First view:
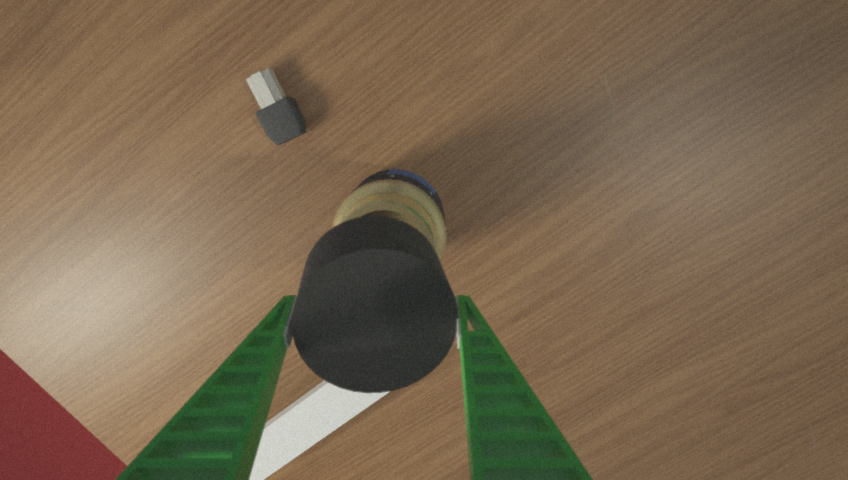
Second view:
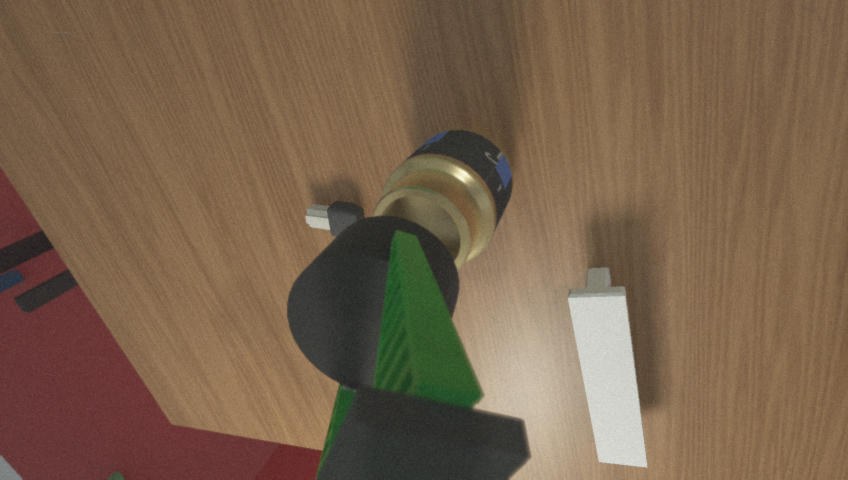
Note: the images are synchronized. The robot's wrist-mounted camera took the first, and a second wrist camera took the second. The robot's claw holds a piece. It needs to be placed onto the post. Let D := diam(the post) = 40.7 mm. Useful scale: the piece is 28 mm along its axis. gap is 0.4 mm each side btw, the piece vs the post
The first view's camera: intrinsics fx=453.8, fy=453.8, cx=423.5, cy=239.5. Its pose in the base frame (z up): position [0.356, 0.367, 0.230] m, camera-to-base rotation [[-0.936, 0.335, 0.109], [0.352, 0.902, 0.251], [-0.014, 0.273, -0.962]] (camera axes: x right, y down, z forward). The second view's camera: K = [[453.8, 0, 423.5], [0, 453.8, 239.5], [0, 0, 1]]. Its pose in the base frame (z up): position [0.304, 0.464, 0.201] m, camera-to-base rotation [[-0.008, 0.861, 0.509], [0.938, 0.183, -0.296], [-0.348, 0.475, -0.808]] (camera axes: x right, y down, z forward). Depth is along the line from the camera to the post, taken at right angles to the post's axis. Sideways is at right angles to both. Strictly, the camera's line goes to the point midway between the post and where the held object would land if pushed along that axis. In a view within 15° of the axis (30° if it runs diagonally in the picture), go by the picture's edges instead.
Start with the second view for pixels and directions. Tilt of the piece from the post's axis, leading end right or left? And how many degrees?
4° left
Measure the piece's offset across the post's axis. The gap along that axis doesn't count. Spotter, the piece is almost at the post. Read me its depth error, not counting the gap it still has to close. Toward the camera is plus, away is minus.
-1 mm
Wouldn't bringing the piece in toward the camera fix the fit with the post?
Yes
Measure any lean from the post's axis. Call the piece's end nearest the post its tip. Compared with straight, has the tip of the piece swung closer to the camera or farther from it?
farther
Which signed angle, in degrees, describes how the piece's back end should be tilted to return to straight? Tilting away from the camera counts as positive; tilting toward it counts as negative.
+9°
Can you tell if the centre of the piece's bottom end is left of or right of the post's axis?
Right
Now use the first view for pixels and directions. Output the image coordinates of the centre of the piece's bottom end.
[373, 280]
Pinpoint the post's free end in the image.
[384, 251]
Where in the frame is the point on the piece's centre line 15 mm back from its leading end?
[375, 302]
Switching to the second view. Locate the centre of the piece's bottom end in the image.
[391, 279]
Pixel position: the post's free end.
[418, 236]
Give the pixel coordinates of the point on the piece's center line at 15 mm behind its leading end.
[377, 303]
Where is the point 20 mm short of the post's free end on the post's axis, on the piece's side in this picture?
[398, 263]
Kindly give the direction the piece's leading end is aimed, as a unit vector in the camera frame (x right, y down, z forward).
[0.21, -0.40, 0.89]
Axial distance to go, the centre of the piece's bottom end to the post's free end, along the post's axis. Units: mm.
28 mm
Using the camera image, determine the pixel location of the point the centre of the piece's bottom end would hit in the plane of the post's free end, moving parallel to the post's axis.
[421, 239]
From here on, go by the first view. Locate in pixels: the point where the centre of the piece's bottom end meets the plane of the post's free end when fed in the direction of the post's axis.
[382, 254]
